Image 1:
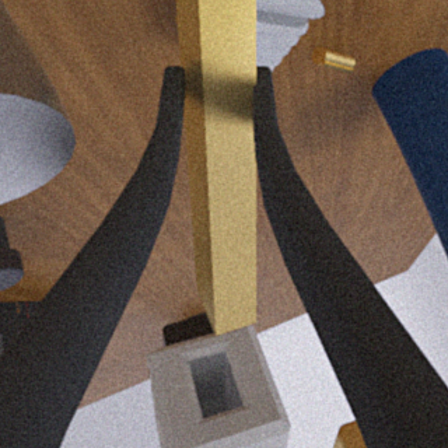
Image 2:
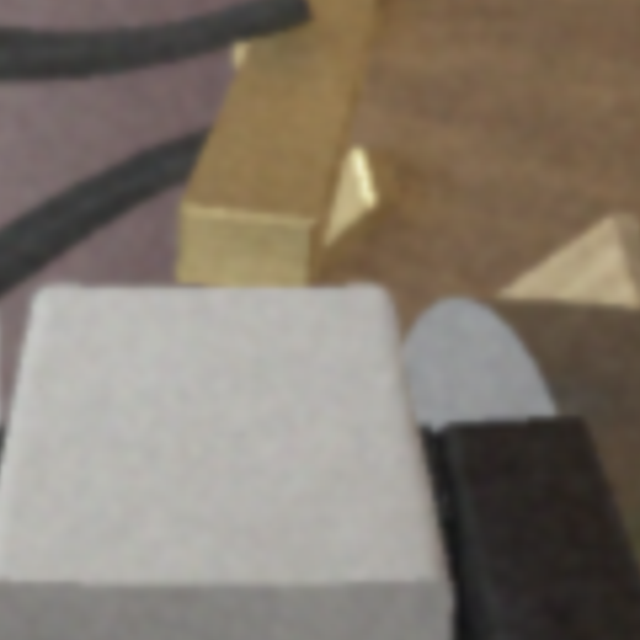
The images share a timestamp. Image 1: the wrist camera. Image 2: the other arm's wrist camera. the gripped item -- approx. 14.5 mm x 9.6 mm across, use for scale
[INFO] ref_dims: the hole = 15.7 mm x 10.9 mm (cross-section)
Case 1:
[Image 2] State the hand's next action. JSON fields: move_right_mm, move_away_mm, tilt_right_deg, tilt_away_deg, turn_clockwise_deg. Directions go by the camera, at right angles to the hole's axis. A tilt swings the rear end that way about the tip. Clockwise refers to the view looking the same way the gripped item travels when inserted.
{"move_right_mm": -2.1, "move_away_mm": 3.0, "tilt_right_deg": -9, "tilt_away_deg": 0, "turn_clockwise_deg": 3}
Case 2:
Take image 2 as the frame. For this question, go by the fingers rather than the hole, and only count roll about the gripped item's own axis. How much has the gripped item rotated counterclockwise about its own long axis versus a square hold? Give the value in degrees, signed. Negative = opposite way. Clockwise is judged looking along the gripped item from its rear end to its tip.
20
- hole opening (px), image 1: (214, 379)
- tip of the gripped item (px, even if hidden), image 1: (225, 307)
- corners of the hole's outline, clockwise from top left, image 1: (187, 357), (225, 347), (243, 403), (202, 415)
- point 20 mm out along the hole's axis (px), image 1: (215, 338)
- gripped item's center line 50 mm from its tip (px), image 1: (218, 123)
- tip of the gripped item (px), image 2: (245, 255)
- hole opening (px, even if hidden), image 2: (227, 423)
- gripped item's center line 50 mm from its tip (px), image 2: (301, 83)
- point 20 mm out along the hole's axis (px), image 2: (226, 319)
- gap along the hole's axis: 29 mm
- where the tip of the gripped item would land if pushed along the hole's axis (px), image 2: (250, 395)
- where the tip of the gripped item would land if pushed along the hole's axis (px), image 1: (223, 369)
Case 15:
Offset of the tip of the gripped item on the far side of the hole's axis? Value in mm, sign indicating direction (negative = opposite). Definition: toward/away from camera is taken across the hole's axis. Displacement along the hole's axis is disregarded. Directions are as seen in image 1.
3
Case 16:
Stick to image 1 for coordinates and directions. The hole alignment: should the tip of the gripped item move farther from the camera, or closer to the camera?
closer
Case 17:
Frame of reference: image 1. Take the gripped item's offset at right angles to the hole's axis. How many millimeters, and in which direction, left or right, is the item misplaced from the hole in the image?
2 mm, right
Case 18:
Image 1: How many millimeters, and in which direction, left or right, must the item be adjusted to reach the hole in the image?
2 mm, left
